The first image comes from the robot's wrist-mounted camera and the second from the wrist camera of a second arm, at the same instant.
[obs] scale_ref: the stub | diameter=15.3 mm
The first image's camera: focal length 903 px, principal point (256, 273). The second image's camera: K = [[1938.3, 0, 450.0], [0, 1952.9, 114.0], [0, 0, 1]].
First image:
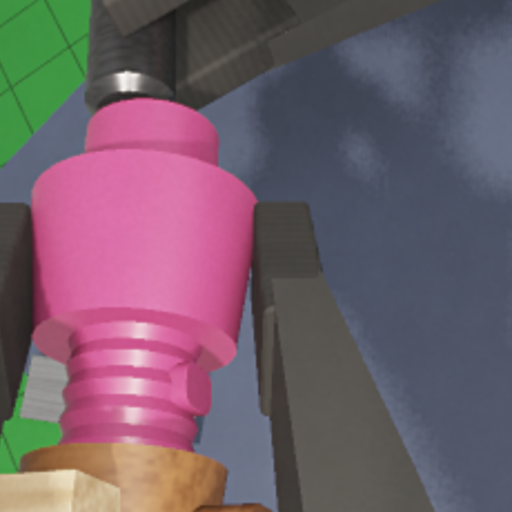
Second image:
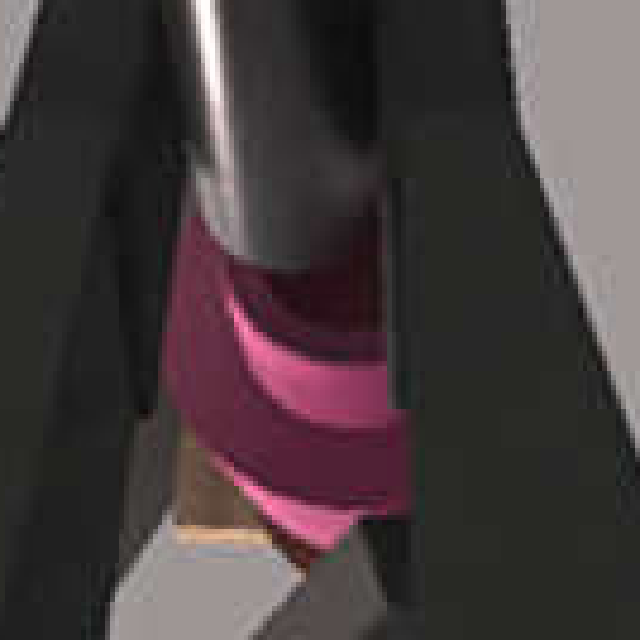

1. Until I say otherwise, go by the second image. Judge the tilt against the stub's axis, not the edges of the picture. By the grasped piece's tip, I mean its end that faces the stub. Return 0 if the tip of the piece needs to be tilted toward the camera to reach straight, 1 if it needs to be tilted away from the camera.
1

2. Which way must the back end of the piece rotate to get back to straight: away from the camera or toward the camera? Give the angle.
Toward the camera, 4.1°

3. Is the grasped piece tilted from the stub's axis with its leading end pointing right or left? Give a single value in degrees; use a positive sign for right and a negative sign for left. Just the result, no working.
-1.7

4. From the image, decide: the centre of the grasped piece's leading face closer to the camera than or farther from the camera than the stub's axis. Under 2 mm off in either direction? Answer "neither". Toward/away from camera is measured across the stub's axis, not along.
closer

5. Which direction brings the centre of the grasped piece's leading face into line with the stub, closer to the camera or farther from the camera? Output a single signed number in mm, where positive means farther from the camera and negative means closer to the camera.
+2.8
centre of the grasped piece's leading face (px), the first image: (153, 137)
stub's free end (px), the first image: (130, 112)
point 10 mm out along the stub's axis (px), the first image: (129, 161)
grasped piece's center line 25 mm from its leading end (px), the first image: (142, 269)
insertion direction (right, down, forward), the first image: [-0.04, -0.88, 0.47]
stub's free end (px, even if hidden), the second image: (296, 201)
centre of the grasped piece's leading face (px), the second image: (353, 240)
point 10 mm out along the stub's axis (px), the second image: (303, 259)
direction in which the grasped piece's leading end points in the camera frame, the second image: [-0.02, -0.48, -0.88]
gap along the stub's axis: 2.5 mm
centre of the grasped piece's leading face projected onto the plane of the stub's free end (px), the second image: (352, 224)
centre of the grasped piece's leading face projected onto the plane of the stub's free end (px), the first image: (153, 125)
